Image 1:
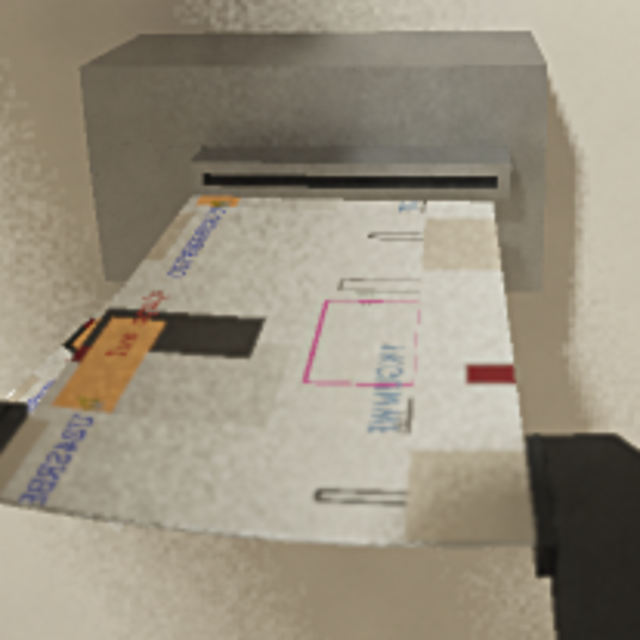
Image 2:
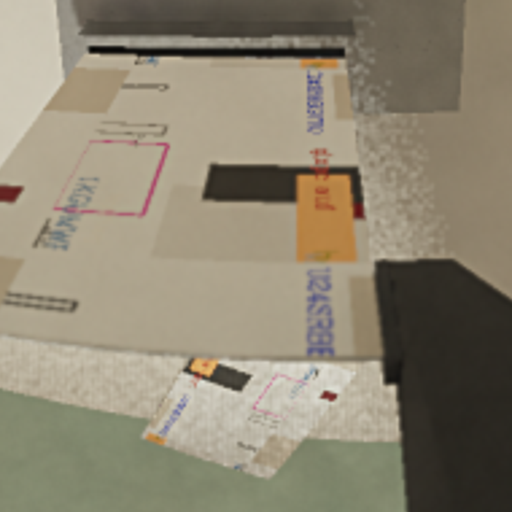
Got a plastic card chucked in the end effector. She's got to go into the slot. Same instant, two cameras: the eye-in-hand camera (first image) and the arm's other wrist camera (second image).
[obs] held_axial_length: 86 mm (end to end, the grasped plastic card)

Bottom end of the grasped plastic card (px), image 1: (339, 202)
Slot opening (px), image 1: (347, 182)
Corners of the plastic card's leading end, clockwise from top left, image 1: (200, 195), (484, 201), (484, 206), (200, 200)
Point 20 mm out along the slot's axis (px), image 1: (333, 222)
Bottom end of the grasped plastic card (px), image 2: (212, 59)
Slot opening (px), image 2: (213, 52)
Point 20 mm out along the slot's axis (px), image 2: (202, 90)
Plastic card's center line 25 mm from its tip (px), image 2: (196, 111)
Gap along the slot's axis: 7.2 mm
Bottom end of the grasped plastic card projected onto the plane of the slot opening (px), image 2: (216, 47)
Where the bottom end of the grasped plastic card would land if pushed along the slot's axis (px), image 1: (344, 188)
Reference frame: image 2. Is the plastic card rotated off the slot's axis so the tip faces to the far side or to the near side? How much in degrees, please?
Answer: 0°
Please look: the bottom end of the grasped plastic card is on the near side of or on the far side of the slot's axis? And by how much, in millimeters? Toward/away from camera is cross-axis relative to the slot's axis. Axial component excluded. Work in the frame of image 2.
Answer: 1.4 mm to the near side
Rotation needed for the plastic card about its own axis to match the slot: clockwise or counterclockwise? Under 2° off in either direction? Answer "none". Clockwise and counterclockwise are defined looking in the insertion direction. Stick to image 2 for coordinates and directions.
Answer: none
